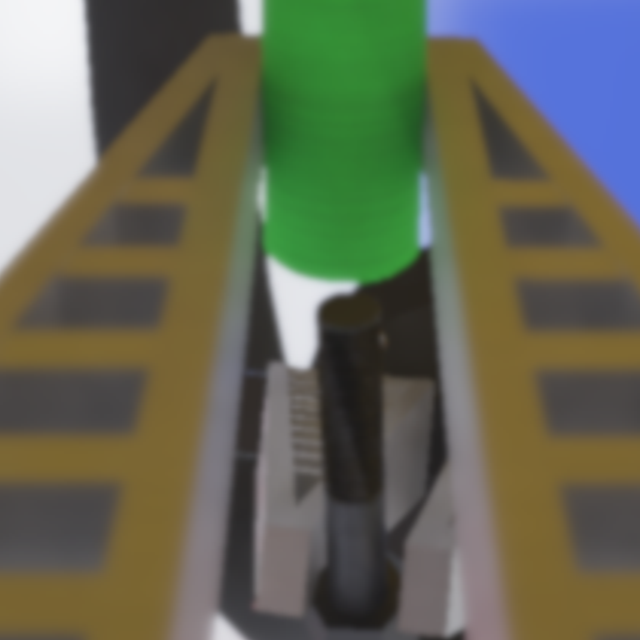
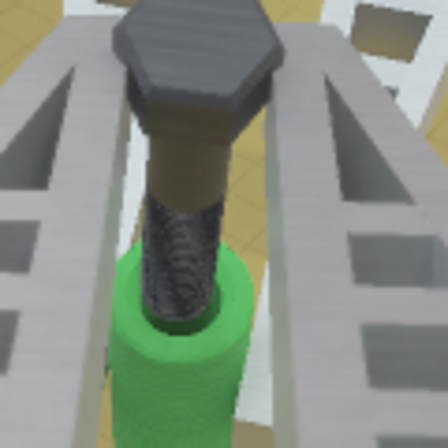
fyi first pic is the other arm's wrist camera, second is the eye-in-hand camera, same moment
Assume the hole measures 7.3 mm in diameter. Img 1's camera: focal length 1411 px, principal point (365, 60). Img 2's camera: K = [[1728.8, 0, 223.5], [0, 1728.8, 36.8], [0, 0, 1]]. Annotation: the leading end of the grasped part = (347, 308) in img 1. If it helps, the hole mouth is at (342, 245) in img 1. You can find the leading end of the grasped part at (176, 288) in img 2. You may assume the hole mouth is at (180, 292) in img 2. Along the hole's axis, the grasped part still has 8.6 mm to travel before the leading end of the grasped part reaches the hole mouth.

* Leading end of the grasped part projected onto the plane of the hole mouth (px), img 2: (175, 336)
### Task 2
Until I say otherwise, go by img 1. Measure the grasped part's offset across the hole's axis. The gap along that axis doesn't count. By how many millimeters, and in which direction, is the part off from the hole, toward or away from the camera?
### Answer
4.1 mm away from the camera
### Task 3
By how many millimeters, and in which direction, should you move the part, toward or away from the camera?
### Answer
4.1 mm toward the camera
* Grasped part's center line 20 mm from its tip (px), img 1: (354, 485)
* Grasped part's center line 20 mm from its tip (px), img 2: (186, 174)
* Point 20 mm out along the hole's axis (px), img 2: (183, 171)
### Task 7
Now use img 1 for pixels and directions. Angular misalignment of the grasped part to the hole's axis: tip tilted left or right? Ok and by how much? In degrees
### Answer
2° left
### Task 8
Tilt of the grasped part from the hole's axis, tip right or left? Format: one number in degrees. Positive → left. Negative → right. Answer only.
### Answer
2
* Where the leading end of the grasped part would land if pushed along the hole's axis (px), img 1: (348, 221)
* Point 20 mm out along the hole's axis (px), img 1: (340, 446)
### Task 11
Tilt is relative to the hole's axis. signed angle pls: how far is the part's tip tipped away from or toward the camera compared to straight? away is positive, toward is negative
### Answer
-4°
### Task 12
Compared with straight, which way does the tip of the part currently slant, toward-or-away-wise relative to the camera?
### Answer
Toward the camera
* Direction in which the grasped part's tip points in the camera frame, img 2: [-0.06, 0.53, 0.85]
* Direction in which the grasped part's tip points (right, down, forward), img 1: [-0.03, -0.90, -0.44]
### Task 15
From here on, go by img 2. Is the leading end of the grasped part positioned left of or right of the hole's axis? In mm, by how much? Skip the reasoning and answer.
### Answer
0.3 mm left
